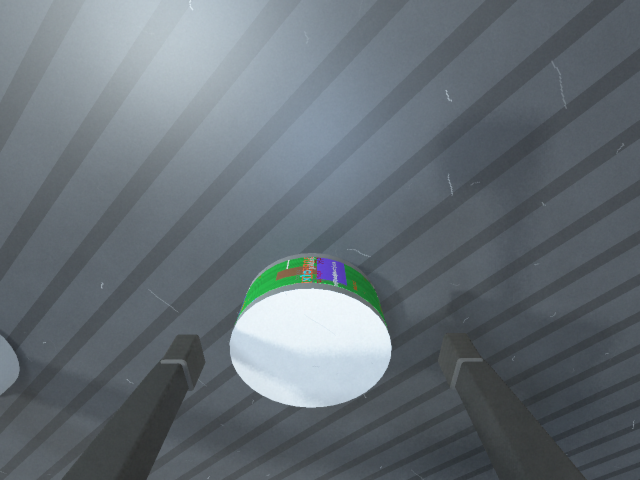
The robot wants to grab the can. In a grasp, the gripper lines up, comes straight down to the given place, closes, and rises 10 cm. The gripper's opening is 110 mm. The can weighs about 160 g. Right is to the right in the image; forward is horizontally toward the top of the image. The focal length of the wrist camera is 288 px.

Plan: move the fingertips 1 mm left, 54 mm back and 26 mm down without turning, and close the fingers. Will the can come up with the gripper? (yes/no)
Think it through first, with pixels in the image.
Open fingertips: (230, 380) and (407, 379)
Their height above the table: 22 mm
Way in: clear.
The fingers overlap it by 13 mm from their tips.
They meet a corner or a slope.
That's too steep for friction to hold.
Answer: no

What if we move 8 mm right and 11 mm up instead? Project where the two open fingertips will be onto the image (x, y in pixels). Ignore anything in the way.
(211, 369) and (469, 368)

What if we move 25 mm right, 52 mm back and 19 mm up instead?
(260, 457) and (488, 456)

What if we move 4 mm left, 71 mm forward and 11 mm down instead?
(171, 192) and (453, 190)

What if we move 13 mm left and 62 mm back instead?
(198, 430) and (396, 429)
